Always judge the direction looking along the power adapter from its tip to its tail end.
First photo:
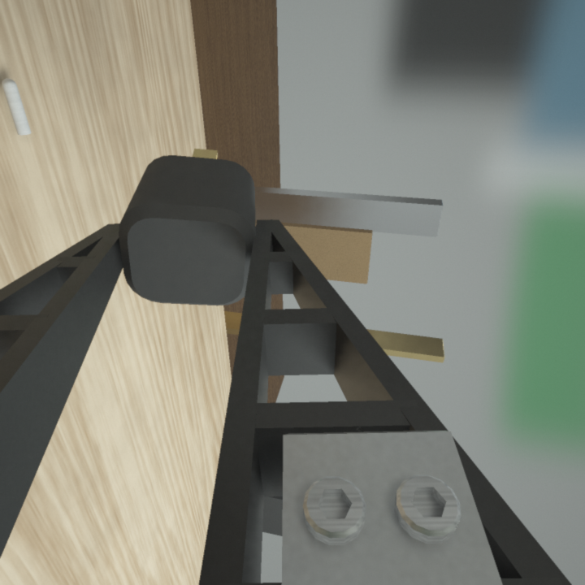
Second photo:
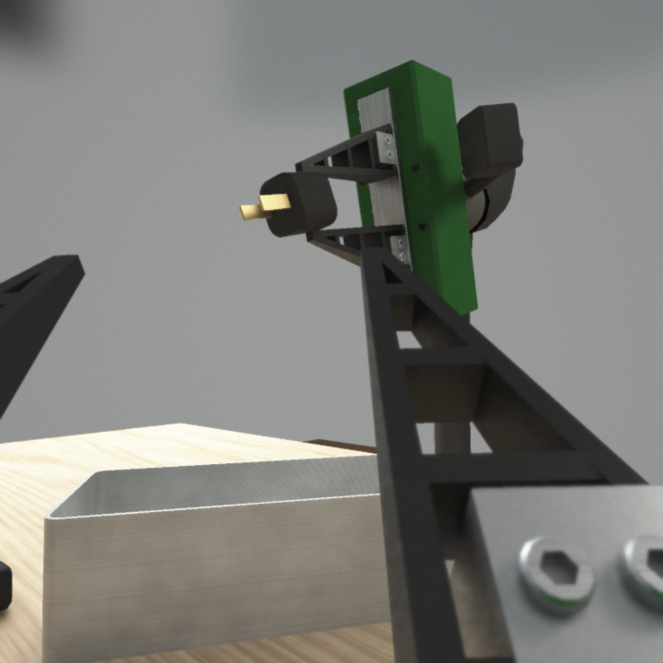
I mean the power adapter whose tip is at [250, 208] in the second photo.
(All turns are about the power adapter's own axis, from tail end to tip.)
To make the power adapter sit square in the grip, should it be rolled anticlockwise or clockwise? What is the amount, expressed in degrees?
8° clockwise
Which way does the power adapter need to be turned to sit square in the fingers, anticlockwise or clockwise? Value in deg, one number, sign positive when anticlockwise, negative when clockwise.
-8
